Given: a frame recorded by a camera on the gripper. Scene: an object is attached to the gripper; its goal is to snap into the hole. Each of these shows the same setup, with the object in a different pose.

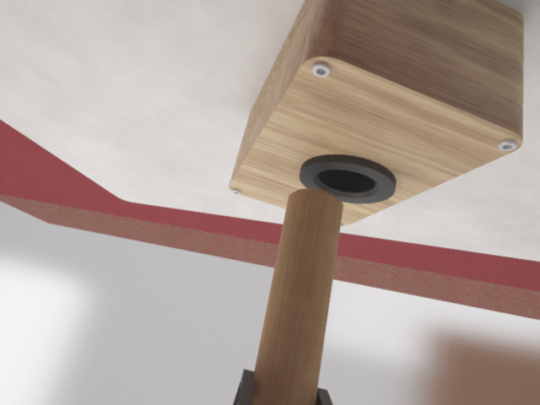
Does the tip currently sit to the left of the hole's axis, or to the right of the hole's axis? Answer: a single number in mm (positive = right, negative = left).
-11.7

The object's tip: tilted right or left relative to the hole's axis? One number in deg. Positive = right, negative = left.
-1.9

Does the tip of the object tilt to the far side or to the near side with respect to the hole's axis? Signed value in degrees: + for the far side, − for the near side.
-0.3
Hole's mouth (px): (345, 184)
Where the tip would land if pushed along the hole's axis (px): (319, 180)
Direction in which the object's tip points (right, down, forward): [0.20, -0.92, 0.33]
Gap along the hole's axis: 8.8 mm

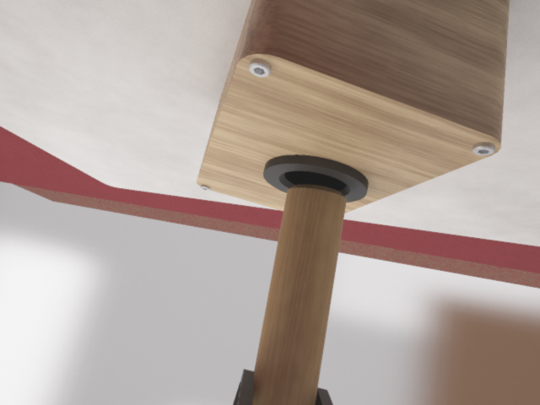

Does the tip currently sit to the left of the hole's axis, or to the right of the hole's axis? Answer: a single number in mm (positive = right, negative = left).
+1.9

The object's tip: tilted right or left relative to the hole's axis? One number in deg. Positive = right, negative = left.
-1.4

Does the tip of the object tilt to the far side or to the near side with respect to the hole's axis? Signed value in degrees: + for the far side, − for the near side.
-5.6
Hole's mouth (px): (313, 185)
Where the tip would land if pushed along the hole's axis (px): (318, 188)
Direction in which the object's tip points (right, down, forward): [0.19, -0.97, 0.18]
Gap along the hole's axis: 1.5 mm

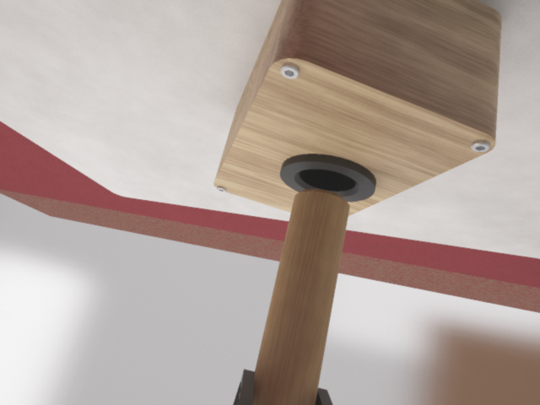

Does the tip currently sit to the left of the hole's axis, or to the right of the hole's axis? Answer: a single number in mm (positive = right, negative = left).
-0.3

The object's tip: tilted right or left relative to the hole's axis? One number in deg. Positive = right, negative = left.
0.0

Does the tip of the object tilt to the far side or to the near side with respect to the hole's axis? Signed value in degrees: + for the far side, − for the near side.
0.0
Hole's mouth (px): (326, 183)
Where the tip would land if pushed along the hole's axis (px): (325, 183)
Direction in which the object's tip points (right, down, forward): [0.23, -0.92, 0.32]
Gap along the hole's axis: 7.2 mm

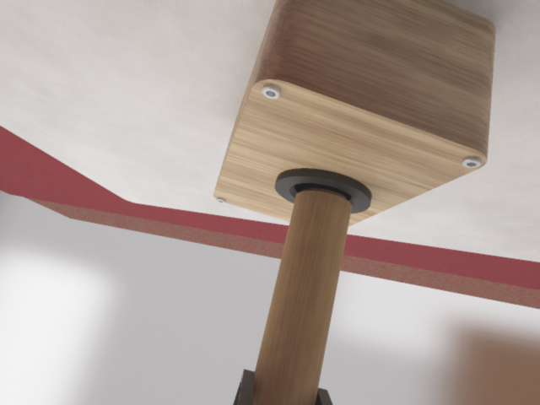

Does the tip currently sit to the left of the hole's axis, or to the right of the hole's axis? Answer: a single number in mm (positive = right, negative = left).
+1.4

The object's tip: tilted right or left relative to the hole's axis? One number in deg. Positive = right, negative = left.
+0.3

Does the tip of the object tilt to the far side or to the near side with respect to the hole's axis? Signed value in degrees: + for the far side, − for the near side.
-0.8
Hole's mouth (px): (321, 196)
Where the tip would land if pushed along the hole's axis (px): (324, 196)
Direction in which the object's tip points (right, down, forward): [0.24, -0.93, 0.29]
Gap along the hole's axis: 0.8 mm

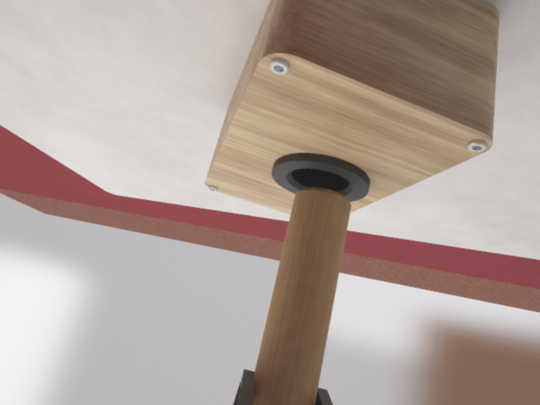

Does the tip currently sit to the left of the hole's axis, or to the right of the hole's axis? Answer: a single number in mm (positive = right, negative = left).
+3.1

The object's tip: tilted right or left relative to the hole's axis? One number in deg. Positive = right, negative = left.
+0.2

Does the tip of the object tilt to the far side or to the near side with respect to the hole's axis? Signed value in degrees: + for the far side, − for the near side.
-2.4
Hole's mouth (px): (319, 183)
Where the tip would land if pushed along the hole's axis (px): (325, 186)
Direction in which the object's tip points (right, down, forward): [0.23, -0.93, 0.28]
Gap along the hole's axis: 5.0 mm

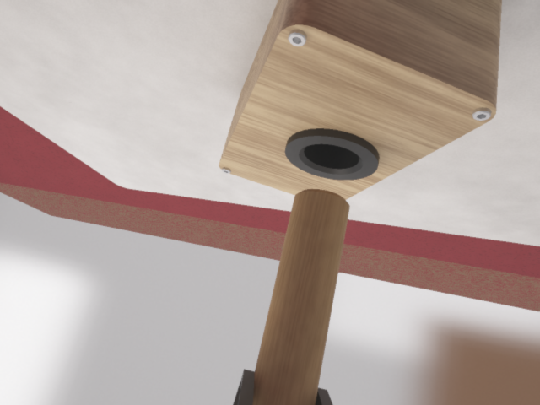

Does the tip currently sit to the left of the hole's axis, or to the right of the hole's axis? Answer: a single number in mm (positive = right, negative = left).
0.0

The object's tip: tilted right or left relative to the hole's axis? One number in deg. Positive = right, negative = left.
0.0

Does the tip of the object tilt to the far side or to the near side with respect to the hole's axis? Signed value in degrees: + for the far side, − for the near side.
0.0
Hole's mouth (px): (330, 160)
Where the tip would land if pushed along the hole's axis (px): (330, 160)
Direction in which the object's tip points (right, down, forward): [0.23, -0.92, 0.32]
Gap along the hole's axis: 19.0 mm
